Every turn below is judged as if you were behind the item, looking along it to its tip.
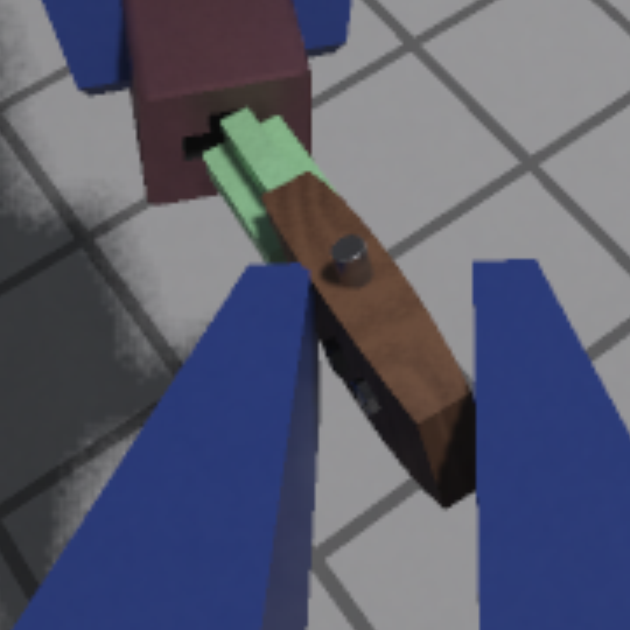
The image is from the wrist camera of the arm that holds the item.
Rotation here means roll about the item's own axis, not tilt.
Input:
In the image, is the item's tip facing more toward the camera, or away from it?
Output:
Away
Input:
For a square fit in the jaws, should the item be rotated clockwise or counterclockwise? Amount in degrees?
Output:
Clockwise, 12.4 deg
